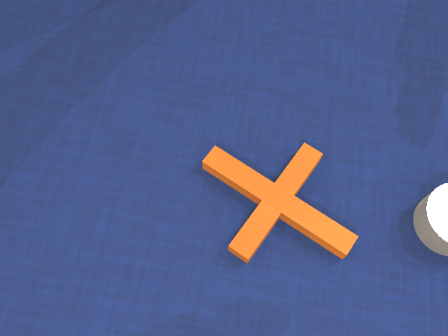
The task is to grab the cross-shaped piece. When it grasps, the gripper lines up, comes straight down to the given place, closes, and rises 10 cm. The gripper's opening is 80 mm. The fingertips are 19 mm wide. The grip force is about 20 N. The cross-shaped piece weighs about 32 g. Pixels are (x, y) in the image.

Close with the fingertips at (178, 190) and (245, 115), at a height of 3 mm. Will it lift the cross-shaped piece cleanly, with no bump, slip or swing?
Yes.
